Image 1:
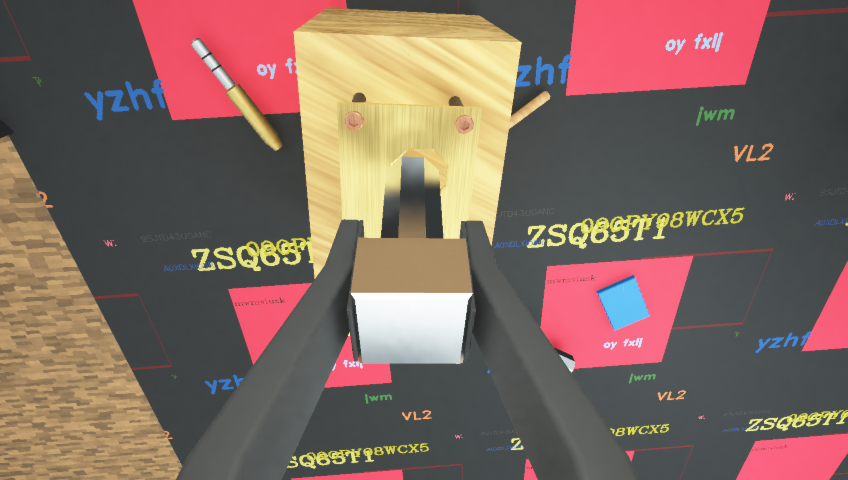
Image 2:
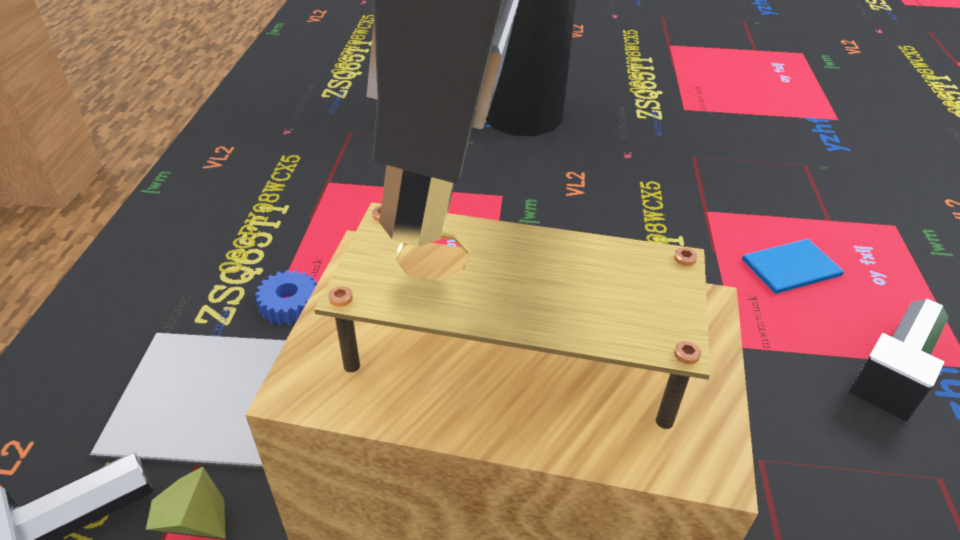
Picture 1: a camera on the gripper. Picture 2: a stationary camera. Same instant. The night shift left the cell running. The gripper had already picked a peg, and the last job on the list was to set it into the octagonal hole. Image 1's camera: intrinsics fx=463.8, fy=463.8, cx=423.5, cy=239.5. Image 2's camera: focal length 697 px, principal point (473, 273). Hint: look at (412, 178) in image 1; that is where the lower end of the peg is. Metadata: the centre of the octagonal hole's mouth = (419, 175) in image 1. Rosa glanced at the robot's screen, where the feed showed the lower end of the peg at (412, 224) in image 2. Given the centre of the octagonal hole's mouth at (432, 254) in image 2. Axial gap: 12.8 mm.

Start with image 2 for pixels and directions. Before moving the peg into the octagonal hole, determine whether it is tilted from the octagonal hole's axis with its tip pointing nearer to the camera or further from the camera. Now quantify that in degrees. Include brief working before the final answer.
If it were straight, the peg would be seen about 52° from end-on
It's seen about 47° from end-on
Its tail end leans 52 - 47 = 5° nearer to the camera, so its tip points further from the camera
=> 5 deg further
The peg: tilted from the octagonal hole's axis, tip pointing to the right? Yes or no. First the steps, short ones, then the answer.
Tip at (412, 224)
10 mm back along its center line: (417, 196)
If it were straight, that would be at (410, 194)
The difference has a component of 6.6 px to the right
At about 3.78 px/mm, that's 6.6 / 3.78 = 1.7 mm
Its tail end leans asin(1.7 / 10) = 10° that way, so its tip points to the left
=> no
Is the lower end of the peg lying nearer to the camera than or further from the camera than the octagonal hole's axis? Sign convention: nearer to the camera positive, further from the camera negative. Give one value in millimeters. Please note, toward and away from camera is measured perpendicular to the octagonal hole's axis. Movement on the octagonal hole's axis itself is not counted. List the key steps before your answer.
Image 2: tip at (412, 224), octagonal hole at (432, 254)
Image 1: tip at (412, 178), octagonal hole at (419, 175)
Let g be the gap along the axis, d the offset away from image 2's camera, and s the offset to the right in image 2
s ≈ -5.3 mm
In image 2 it looks 8.4 mm out along the axis: 0.76 g + 0.65 d + 0.01 s = 8.4
In image 1 it looks -2.5 mm across the axis (right is positive): 0.99 d + 0.13 s = -2.5
Solving: g = 12.7 mm, d = -1.8 mm
=> 1.8
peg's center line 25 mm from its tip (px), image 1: (412, 226)
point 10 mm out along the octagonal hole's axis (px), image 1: (421, 187)
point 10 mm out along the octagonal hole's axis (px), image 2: (431, 227)
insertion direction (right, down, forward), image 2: [-0.01, 0.74, 0.67]
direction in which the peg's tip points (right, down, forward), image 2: [-0.19, 0.68, 0.71]
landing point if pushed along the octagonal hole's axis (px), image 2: (414, 259)
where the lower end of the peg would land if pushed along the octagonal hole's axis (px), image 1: (411, 163)
